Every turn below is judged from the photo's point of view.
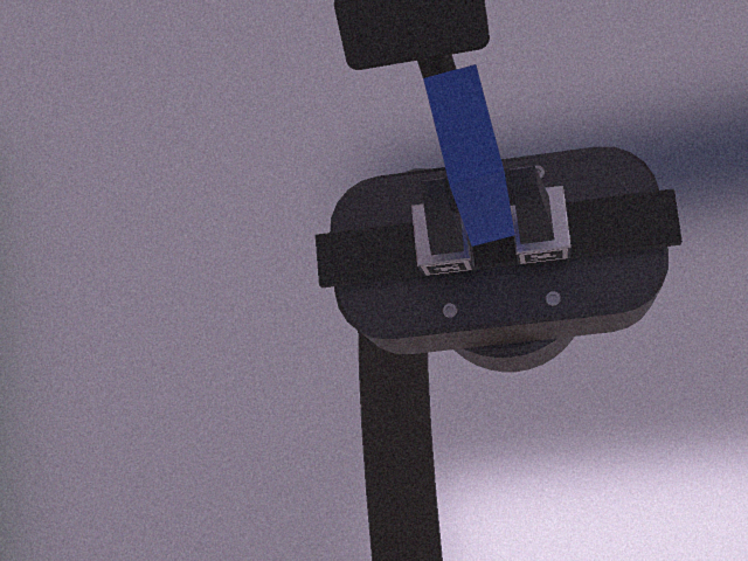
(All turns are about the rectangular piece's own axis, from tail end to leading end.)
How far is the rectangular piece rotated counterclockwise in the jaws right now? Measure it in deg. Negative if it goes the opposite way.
+8
